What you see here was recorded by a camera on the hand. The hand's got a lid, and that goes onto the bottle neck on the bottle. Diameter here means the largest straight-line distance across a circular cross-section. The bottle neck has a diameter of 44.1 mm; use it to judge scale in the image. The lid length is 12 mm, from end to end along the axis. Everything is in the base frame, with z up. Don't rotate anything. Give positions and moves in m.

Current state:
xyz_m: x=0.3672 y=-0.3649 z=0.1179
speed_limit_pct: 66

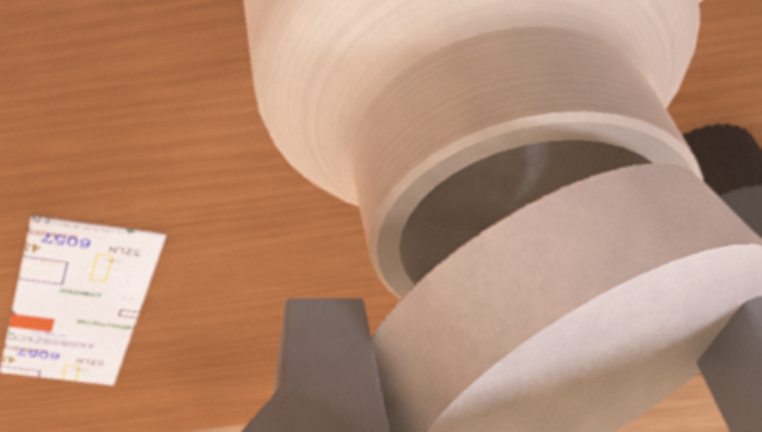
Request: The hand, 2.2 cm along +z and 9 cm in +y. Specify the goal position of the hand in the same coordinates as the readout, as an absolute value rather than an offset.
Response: x=0.3672 y=-0.2749 z=0.1399
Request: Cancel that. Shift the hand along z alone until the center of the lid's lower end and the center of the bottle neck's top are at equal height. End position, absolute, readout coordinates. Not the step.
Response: x=0.3672 y=-0.3649 z=0.1065
